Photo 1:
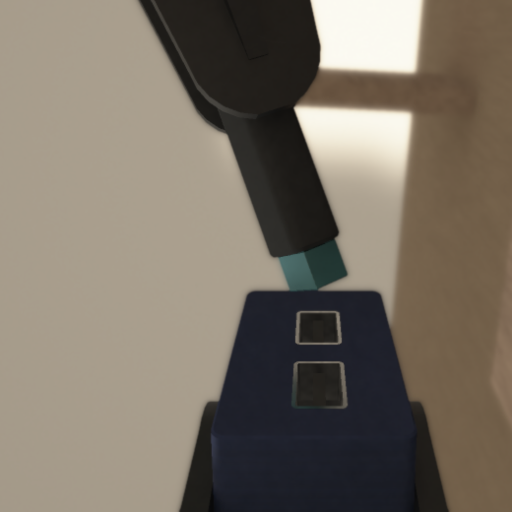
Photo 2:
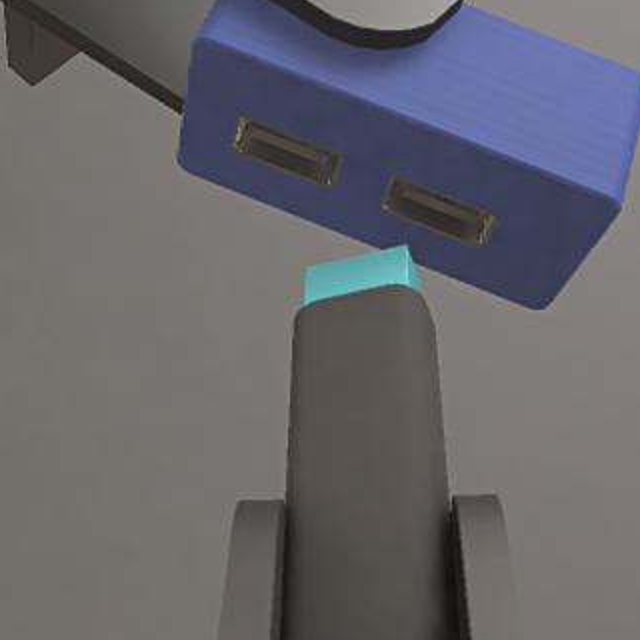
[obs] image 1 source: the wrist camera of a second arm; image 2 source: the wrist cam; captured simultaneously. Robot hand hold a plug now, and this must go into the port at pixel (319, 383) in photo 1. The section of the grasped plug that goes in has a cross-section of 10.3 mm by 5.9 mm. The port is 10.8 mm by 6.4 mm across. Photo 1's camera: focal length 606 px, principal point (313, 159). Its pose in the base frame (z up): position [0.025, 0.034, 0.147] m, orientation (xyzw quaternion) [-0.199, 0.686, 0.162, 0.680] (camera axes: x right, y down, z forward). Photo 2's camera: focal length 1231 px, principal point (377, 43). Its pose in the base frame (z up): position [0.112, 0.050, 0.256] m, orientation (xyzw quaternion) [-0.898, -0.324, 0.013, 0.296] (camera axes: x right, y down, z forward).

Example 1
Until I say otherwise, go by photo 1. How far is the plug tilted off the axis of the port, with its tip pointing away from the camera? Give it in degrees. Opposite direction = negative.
-15
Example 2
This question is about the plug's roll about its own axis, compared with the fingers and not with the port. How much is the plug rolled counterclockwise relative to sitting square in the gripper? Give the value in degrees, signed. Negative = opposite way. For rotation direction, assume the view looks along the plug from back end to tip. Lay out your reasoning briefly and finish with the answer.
Across its tip, its midline runs from (302, 291) to (333, 277)
Square in the fingers, that would run from (301, 291) to (335, 277)
So it's rolled about 16° counterclockwise
Final answer: 16
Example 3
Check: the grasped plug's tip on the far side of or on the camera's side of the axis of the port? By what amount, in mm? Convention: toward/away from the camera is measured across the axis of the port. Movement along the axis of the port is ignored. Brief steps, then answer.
Photo 1: tip at (318, 284), port at (319, 383)
Photo 2: tip at (363, 275), port at (285, 152)
Let g be the gap along the axis, d the offset away from photo 1's camera, and s the offset to the right in photo 1
s ≈ -0.1 mm
In photo 1 it looks 14.7 mm out along the axis: 0.85 g + 0.53 d = 14.7
In photo 2 it looks 12.0 mm across the axis (right is positive): 1.0 d + 0.07 s = 12.0
Solving: g = 9.8 mm, d = 12.0 mm
Final answer: 12.0 mm to the far side
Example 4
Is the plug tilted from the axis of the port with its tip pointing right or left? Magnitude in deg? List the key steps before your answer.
Tip at (318, 284)
20 mm back along its center line: (275, 165)
If it were straight, that would be at (318, 160)
The difference has a component of 44.2 px left
At about 6.42 px/mm, that's 44.2 / 6.42 = 6.9 mm
Its back end leans asin(6.9 / 20) = 20° that way, so its tip points right
Final answer: 20 deg right
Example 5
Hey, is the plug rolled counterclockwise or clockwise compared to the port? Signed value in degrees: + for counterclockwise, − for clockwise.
30
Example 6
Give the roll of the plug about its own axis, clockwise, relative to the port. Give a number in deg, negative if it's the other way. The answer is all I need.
-30
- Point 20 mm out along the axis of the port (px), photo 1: (319, 249)
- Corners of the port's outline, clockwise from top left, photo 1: (297, 363), (340, 363), (343, 406), (295, 406)
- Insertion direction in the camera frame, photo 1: [0.00, 0.98, 0.20]
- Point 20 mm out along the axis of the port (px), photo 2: (210, 319)
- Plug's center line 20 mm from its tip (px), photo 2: (367, 443)
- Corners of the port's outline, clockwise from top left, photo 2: (240, 116), (339, 155), (328, 186), (234, 148)
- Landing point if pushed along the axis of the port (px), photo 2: (393, 194)
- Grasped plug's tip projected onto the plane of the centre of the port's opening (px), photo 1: (318, 341)
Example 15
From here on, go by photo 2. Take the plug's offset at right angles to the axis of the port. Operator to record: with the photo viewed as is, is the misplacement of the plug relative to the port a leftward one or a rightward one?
Rightward
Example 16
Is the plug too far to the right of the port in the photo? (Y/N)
Y
